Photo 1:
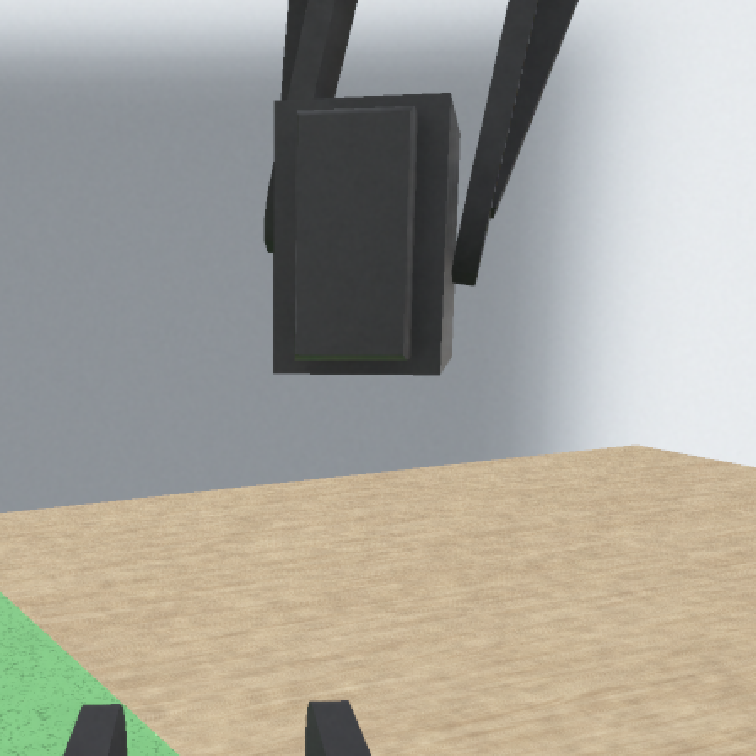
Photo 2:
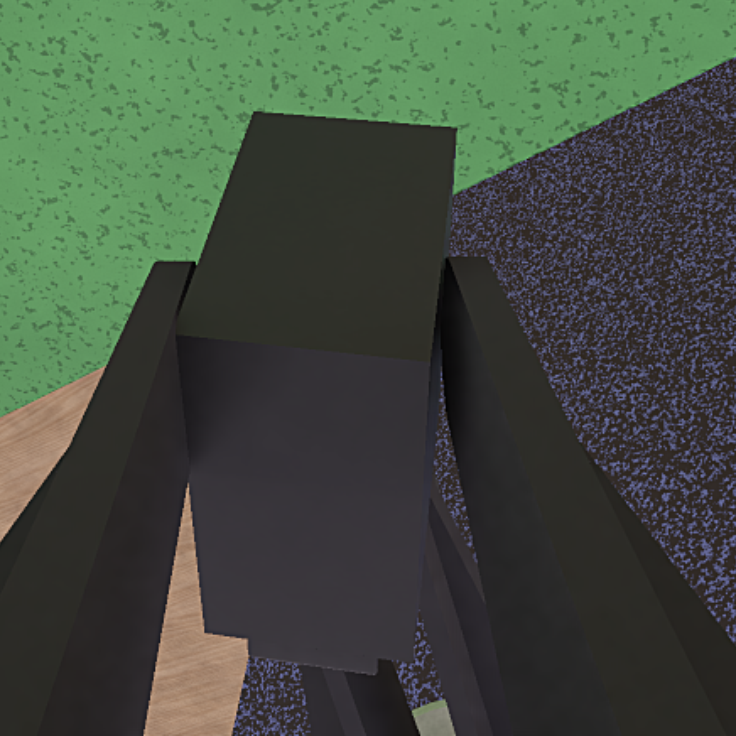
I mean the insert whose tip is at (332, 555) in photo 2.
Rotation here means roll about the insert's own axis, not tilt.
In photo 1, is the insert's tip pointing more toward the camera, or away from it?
Toward
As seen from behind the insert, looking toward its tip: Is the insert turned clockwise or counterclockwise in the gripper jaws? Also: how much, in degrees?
Clockwise, 9.6 degrees
